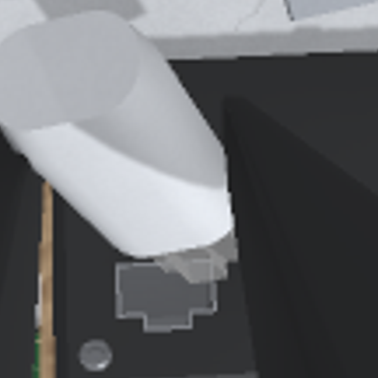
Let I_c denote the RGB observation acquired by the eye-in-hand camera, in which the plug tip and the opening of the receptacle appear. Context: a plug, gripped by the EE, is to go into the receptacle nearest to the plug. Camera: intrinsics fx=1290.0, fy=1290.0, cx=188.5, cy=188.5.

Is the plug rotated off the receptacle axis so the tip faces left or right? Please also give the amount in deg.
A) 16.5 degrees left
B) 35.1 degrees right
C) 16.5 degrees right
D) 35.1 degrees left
C
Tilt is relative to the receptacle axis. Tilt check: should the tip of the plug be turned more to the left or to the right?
left
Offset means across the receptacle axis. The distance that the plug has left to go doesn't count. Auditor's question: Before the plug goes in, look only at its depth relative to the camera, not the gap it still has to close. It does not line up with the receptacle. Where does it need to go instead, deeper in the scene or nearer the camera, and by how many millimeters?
Nearer the camera, 5.1 mm
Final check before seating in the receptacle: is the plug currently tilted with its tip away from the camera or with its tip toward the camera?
It is tilted with its tip 12.0° away from the camera.
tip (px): x=205, y=242
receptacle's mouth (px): x=165, y=288
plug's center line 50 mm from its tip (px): x=69, y=79
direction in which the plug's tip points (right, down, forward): [0.28, 0.36, 0.89]
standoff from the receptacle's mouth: 3.3 mm
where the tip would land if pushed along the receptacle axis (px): x=205, y=255
